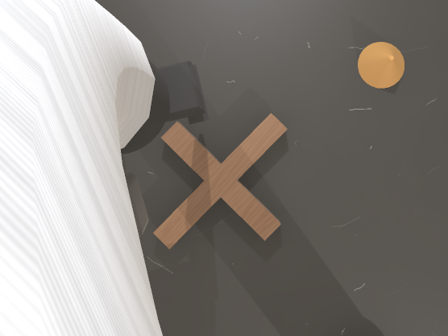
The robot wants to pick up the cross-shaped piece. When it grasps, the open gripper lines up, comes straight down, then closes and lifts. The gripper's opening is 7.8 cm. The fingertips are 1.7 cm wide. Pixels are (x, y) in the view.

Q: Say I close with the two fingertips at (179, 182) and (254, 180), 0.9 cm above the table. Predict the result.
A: It's held firmly, and lifts cleanly.
